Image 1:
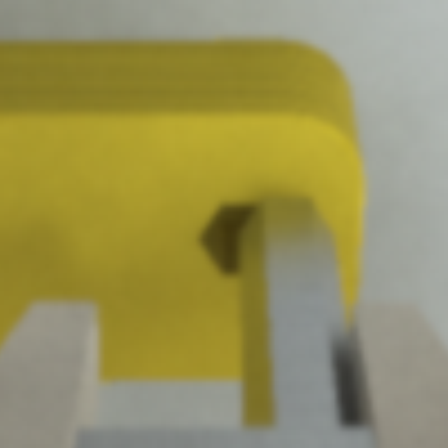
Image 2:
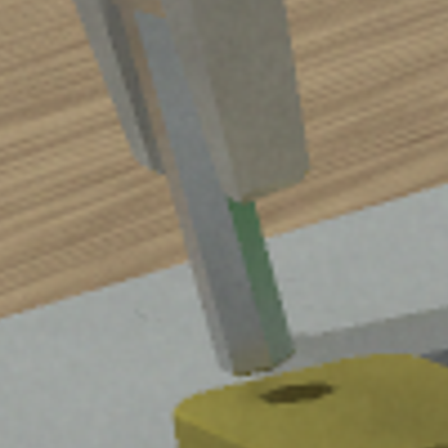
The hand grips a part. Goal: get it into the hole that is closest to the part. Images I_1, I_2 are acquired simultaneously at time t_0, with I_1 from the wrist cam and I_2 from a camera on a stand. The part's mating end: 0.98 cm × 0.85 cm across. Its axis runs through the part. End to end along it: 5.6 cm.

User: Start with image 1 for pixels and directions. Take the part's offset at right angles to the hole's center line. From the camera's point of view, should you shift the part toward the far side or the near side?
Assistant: The far side
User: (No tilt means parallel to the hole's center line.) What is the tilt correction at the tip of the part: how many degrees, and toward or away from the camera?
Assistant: 8° toward the camera
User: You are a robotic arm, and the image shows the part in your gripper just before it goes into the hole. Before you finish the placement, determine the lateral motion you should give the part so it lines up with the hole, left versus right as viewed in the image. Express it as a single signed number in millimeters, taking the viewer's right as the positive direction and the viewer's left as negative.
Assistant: -4 mm
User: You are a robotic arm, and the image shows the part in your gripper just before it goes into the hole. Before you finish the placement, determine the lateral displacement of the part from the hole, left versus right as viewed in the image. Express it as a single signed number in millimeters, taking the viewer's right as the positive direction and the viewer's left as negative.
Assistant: +4 mm
